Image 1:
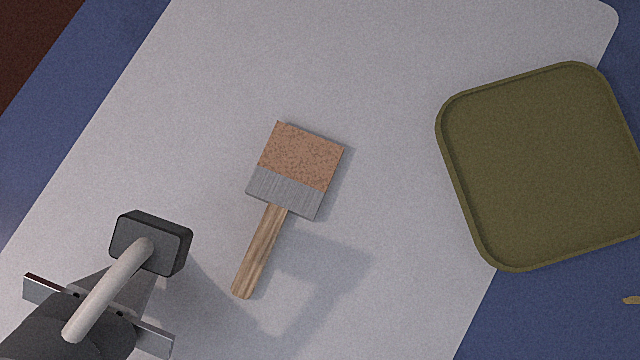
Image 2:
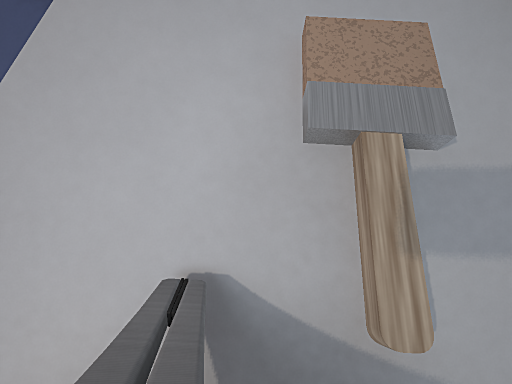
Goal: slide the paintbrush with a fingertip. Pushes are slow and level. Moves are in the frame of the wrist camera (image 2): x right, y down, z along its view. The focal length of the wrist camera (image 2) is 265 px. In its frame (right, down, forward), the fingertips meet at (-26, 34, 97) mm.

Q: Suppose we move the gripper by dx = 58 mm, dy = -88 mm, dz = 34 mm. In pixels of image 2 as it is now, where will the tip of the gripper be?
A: (320, 83)

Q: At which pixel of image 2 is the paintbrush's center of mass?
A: (373, 119)

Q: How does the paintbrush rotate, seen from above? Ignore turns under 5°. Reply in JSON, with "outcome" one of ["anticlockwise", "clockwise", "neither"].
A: {"outcome": "clockwise"}
